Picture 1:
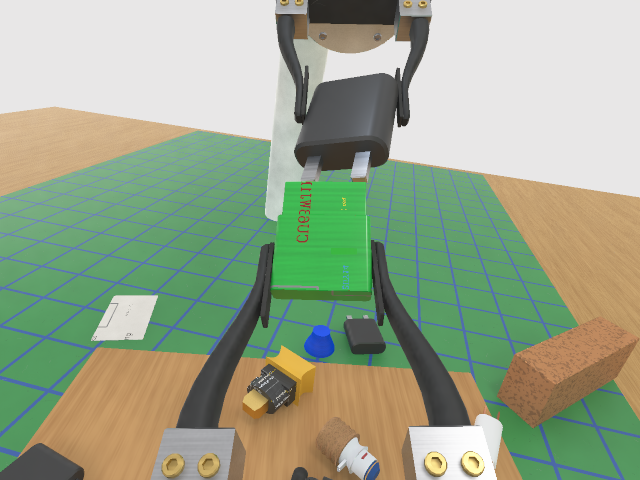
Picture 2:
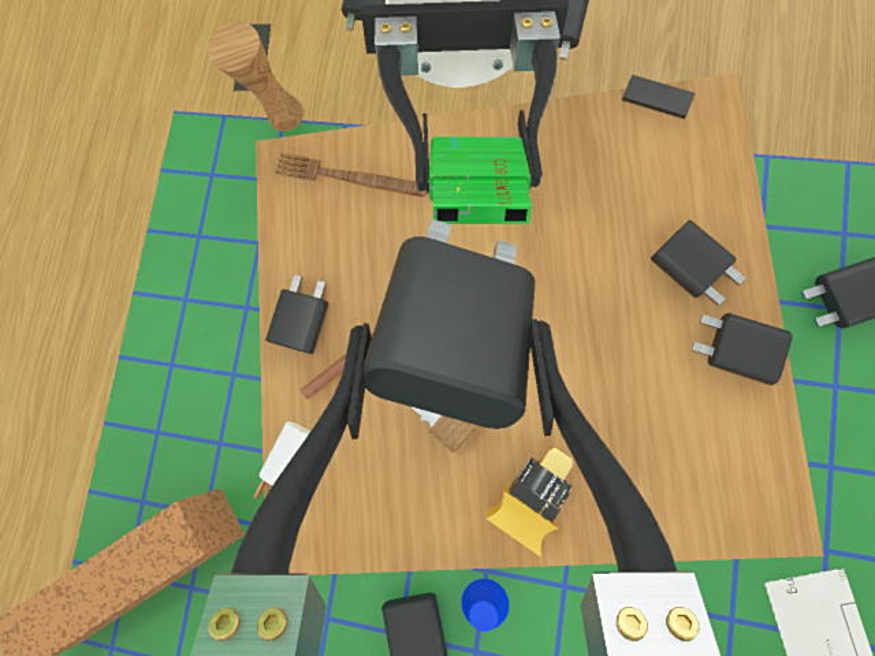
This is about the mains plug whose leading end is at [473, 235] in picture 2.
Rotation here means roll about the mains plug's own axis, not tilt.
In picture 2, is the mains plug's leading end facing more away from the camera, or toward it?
Away

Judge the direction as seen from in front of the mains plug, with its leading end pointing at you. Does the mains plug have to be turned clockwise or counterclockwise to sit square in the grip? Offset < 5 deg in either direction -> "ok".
Clockwise

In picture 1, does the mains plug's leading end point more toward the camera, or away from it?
Toward

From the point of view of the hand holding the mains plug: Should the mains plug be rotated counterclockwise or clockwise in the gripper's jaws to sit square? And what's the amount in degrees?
17 deg counterclockwise

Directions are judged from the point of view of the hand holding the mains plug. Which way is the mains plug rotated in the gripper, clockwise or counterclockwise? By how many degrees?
17 deg clockwise
